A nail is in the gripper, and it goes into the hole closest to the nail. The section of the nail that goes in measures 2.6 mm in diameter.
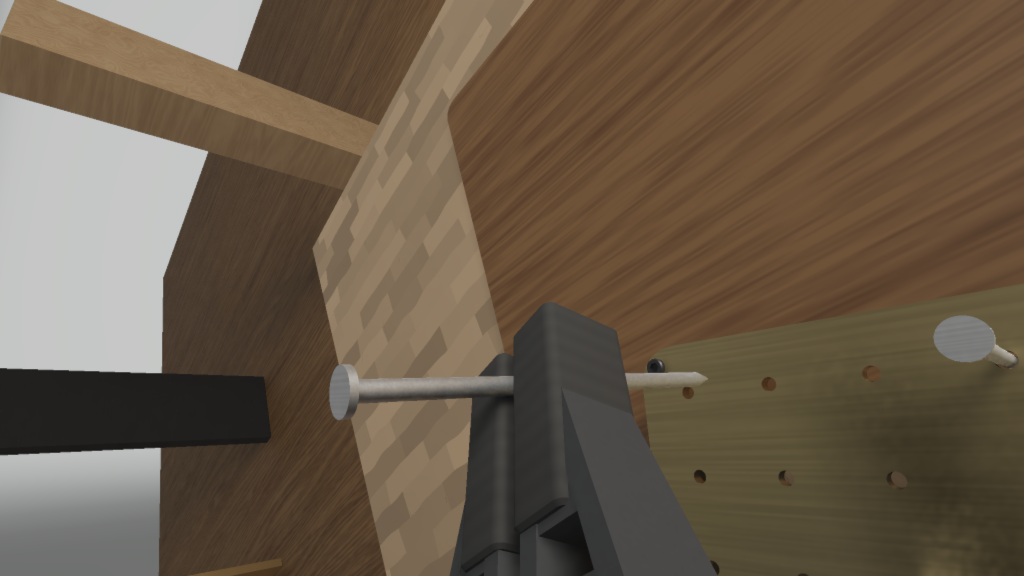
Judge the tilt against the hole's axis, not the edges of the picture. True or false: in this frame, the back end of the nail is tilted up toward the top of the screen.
False

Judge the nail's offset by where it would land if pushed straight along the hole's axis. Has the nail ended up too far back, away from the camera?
No

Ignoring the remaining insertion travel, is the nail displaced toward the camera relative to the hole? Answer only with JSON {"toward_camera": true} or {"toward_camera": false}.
{"toward_camera": true}

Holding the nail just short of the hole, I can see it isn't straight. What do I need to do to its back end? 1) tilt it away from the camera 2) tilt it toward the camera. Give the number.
2

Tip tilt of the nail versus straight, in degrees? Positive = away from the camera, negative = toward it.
-3°
